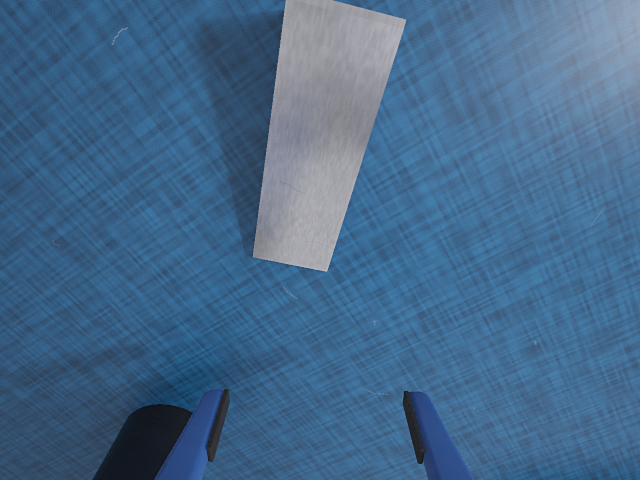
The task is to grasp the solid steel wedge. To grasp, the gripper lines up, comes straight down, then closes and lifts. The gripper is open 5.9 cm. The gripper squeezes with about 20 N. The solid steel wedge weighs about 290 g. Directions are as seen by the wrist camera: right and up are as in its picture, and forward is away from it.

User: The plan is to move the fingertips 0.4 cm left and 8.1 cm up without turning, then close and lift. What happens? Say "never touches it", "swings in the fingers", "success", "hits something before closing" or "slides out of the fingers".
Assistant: success

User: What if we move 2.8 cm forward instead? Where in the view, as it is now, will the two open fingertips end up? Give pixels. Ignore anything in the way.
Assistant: [246, 366] and [387, 368]

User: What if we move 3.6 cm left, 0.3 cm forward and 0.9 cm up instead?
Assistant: [127, 365] and [297, 367]

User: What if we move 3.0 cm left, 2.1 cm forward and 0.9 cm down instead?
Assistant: [166, 394] and [314, 396]

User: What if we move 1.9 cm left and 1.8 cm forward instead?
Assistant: [190, 375] and [343, 377]

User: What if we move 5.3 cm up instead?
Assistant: [229, 237] and [403, 239]
